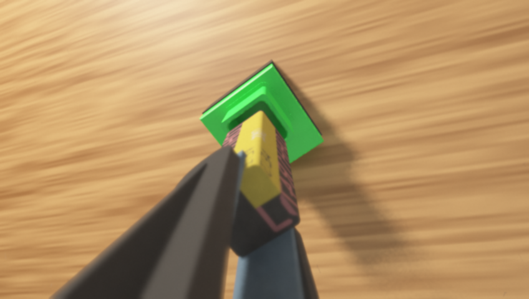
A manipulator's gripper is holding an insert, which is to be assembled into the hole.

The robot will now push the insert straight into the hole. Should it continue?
Yes. It's lined up and straight, so guide it straight in.
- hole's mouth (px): (257,131)
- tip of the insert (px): (256,139)
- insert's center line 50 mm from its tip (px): (249,201)
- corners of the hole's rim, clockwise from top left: (225,125), (263,98), (289,136), (252,160)
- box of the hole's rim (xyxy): [225, 98, 289, 160]
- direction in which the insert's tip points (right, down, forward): [0.01, -0.32, 0.95]
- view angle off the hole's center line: 15°
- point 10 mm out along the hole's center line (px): (256,137)
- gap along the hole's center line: 1.2 cm
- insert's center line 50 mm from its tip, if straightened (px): (249,201)
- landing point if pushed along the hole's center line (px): (257,131)
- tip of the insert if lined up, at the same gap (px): (256,139)
